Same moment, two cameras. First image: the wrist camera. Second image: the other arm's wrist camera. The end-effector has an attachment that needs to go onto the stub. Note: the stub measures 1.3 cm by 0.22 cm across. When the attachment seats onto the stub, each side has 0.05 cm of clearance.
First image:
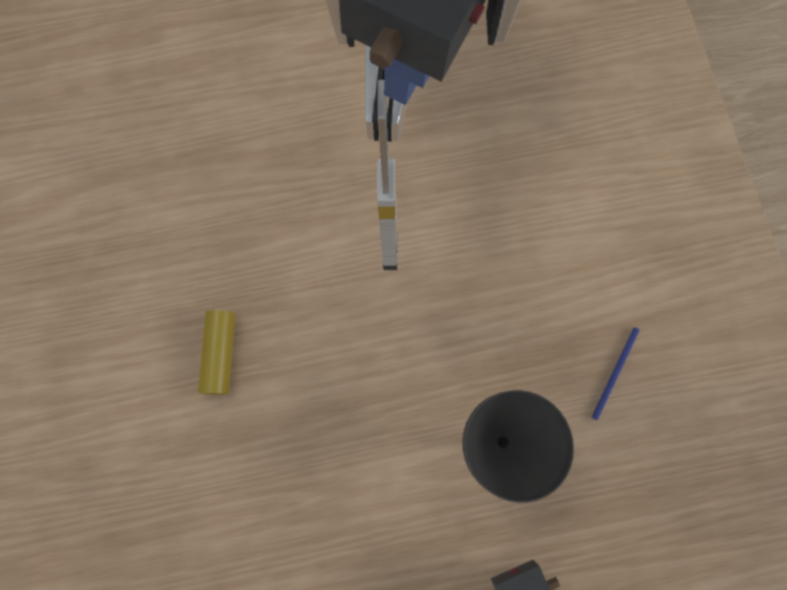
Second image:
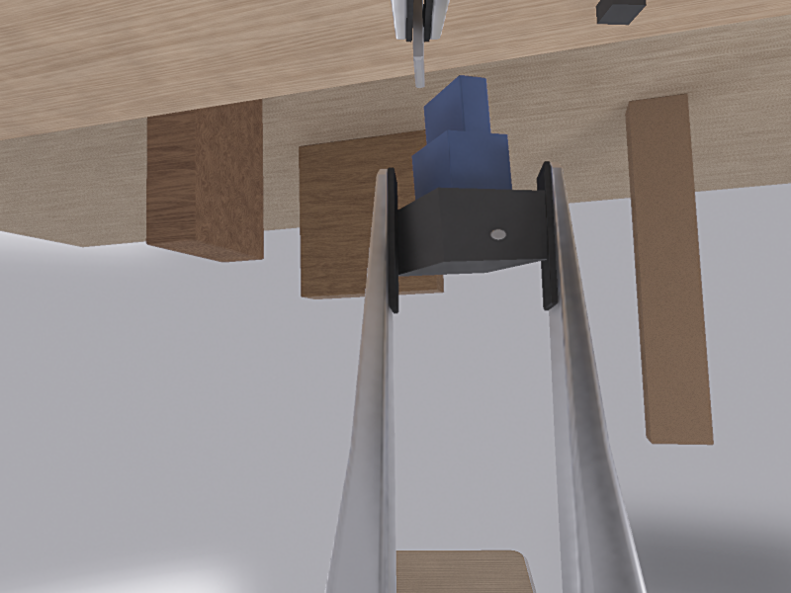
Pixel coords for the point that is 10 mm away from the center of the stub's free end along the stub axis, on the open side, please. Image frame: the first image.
(380, 74)

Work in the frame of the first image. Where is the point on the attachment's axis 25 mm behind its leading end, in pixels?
(416, 14)

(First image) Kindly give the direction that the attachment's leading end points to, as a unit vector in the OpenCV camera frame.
[-0.04, 0.18, 0.98]

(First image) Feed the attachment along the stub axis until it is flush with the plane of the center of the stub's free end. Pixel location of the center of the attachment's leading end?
(408, 89)

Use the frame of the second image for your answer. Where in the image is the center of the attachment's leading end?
(453, 92)

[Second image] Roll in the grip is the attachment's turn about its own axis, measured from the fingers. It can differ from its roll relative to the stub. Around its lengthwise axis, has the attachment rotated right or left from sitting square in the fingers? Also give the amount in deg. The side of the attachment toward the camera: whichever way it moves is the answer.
right, 27.3°

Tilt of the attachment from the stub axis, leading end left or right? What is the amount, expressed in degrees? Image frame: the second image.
left, 3.3°

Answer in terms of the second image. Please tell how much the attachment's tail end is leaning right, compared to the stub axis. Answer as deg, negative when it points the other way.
3.3

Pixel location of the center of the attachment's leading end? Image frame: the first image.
(408, 74)

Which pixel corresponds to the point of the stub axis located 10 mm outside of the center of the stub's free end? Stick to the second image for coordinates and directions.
(420, 114)

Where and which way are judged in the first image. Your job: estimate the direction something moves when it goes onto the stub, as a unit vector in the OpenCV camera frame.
[0.01, 0.29, 0.96]

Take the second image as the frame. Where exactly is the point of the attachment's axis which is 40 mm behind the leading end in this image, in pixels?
(467, 267)

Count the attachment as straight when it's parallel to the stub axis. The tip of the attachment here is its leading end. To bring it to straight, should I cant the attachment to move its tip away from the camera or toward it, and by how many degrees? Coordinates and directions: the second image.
Tip away from the camera, 6.5°

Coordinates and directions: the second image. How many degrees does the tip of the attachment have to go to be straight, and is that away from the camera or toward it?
6.5°, away from the camera

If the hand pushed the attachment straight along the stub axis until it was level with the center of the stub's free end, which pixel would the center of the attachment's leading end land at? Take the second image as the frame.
(452, 66)

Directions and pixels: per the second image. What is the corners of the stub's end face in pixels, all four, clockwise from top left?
(415, 60), (420, 60), (422, 87), (417, 87)

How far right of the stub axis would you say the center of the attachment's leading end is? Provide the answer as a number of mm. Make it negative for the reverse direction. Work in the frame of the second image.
7.7

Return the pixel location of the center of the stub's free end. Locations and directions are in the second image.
(419, 74)

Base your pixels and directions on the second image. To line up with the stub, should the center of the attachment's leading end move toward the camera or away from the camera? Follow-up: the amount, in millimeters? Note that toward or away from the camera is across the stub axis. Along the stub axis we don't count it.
away, 2.7 mm

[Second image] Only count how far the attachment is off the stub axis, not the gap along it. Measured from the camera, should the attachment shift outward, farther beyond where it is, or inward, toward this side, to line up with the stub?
Outward

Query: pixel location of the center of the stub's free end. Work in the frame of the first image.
(381, 97)

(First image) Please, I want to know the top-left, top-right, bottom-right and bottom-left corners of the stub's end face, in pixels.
(379, 80), (383, 80), (383, 115), (379, 116)

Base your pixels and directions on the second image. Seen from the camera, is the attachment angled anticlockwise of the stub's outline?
No

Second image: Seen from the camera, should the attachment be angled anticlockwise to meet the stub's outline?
Yes
